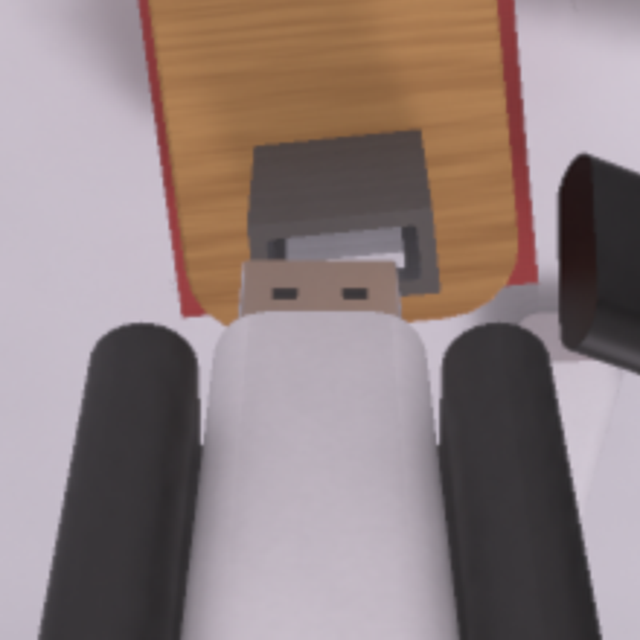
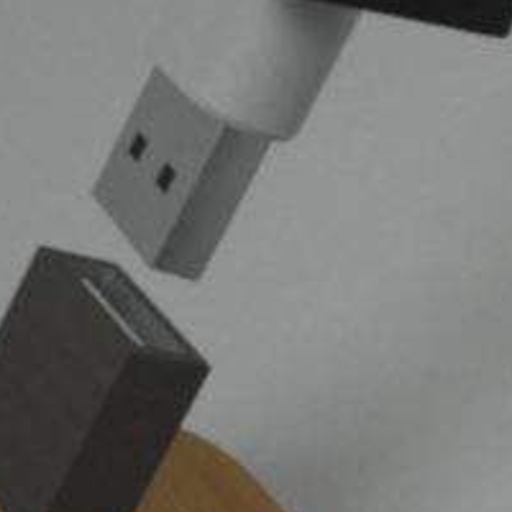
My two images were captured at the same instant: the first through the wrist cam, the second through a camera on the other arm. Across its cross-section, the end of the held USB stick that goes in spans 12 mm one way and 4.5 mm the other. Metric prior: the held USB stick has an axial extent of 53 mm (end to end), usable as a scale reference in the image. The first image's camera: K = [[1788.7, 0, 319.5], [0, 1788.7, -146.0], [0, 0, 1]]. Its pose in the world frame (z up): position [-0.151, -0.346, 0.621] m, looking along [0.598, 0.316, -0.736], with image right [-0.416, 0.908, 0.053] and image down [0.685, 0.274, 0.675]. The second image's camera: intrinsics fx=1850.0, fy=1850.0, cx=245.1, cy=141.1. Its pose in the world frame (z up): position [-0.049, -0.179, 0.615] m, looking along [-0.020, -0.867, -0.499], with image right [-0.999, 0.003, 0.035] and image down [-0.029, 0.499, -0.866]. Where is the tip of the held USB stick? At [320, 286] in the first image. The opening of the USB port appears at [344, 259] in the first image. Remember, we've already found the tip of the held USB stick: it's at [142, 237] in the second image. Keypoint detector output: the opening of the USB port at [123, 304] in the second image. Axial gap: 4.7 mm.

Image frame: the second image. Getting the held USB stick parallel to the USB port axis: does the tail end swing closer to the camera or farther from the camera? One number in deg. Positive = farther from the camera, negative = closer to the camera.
0
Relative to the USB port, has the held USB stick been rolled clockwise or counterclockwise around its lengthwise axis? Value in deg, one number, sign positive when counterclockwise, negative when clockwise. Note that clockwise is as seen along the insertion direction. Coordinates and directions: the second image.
-6
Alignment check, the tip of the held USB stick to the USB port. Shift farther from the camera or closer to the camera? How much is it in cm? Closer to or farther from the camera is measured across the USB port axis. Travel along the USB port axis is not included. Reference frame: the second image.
closer, 0.17 cm
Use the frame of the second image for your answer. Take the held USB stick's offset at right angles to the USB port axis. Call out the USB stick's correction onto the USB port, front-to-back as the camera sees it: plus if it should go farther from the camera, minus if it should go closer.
-1.7 mm
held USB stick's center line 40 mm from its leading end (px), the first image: [320, 616]
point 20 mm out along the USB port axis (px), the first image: [348, 389]
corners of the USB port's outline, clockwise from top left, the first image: [265, 240], [417, 225], [422, 279], [272, 294]
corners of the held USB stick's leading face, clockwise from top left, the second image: [87, 193], [137, 208], [199, 284], [148, 269]
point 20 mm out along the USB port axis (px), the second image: [248, 64]
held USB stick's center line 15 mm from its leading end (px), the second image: [234, 58]
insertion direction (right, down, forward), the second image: [-0.45, 0.87, 0.22]
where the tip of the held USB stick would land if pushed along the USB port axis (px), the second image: [114, 291]
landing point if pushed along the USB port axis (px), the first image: [320, 259]
